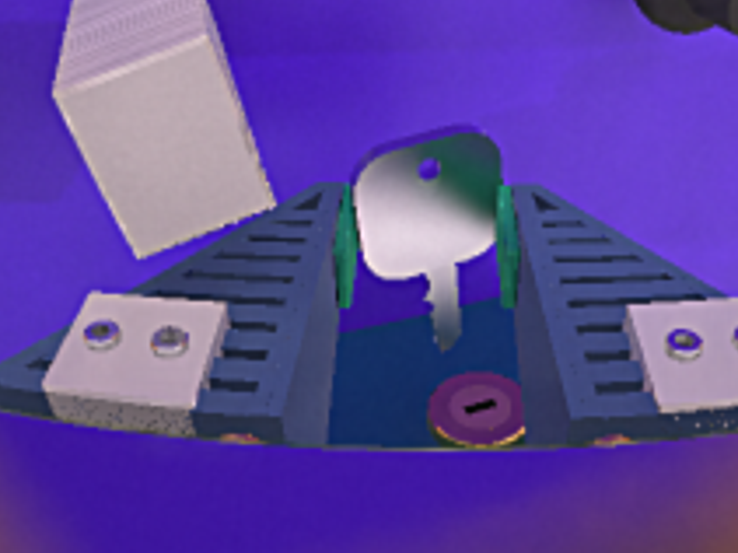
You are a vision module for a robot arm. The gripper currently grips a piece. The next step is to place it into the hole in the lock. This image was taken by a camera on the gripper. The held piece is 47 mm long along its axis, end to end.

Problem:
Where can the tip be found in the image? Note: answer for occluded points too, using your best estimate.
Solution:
(444, 345)
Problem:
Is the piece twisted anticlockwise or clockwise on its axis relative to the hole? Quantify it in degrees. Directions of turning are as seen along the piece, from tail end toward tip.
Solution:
Can't tell exactly from this view: probably between 10° clockwise and 26° anticlockwise. A closer look or another angle would help.
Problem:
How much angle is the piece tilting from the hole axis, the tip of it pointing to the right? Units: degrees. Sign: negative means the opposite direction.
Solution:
5
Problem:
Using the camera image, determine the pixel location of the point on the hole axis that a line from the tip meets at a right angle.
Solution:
(484, 351)
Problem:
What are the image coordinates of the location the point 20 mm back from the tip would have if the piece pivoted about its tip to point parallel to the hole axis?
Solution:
(446, 264)
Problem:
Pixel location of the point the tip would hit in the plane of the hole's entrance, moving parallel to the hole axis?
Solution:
(442, 400)
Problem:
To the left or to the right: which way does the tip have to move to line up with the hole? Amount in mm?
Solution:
Right, 7.6 mm
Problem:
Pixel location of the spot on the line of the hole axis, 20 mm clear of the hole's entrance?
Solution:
(485, 335)
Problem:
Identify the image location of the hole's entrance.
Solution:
(480, 406)
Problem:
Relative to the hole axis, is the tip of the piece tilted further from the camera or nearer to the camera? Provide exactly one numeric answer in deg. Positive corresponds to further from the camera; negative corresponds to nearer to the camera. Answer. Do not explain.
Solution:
2
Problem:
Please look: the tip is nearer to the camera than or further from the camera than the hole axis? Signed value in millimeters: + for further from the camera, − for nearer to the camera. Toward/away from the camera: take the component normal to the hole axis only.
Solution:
1.3
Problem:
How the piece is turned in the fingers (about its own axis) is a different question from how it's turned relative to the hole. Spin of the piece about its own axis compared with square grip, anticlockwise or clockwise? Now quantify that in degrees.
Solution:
Unclear from this view: probably between 7° anticlockwise and 43° anticlockwise. I'd look again from closer, or from another side.
